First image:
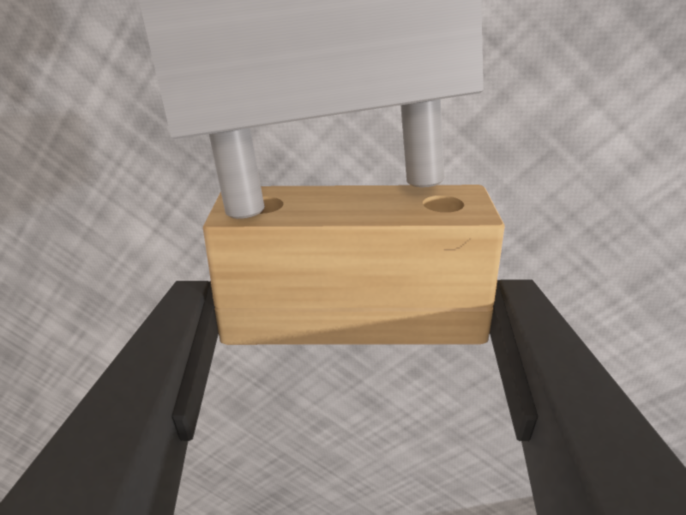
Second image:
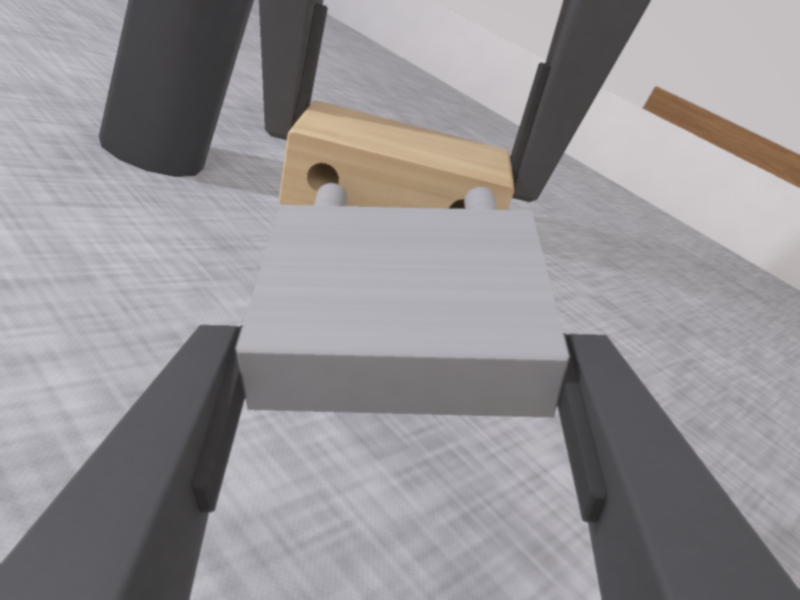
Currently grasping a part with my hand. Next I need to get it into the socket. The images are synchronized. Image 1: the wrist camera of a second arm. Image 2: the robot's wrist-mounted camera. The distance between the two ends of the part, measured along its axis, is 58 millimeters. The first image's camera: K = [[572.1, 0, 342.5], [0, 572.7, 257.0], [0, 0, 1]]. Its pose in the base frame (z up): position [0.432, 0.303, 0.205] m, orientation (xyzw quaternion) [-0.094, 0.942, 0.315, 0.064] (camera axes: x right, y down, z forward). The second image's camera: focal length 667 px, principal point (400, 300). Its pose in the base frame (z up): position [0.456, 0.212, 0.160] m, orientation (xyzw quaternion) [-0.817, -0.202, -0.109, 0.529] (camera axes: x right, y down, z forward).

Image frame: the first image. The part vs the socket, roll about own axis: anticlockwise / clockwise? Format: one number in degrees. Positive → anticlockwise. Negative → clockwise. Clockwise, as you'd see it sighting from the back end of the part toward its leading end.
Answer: +12
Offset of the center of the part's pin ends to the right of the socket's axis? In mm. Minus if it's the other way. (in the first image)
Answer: -2.8
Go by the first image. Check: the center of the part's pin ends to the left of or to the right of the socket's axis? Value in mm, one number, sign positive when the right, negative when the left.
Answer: -2.8
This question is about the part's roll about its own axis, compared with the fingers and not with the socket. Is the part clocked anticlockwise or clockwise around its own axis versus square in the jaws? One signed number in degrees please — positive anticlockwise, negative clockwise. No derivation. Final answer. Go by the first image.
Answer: 0
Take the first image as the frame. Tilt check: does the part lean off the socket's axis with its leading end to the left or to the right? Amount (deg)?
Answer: right, 6°
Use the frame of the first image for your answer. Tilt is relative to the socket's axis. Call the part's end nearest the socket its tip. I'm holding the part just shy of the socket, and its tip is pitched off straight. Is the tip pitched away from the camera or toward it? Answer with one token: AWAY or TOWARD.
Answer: TOWARD
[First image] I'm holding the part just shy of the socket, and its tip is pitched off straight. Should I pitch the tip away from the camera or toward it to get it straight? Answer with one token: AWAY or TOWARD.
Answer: AWAY
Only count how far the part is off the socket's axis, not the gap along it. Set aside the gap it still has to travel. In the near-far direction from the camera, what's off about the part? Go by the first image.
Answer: It's too near the camera.
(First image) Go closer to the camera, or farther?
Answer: Farther.
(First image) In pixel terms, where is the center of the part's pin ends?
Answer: (337, 197)
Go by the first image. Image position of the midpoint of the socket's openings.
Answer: (352, 204)
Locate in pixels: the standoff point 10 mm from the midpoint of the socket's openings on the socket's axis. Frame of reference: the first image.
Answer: (352, 151)
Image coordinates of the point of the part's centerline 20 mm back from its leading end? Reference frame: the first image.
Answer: (322, 82)
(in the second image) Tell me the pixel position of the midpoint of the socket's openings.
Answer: (393, 196)
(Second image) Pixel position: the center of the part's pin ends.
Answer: (406, 197)
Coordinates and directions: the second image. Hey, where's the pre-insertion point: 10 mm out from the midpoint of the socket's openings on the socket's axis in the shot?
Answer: (388, 214)
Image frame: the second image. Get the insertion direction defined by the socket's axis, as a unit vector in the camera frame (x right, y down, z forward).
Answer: [0.10, -0.52, 0.85]
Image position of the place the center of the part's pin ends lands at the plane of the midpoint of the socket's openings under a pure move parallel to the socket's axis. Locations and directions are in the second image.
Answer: (406, 194)
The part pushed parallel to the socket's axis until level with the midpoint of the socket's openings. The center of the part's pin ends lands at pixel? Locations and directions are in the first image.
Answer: (337, 207)
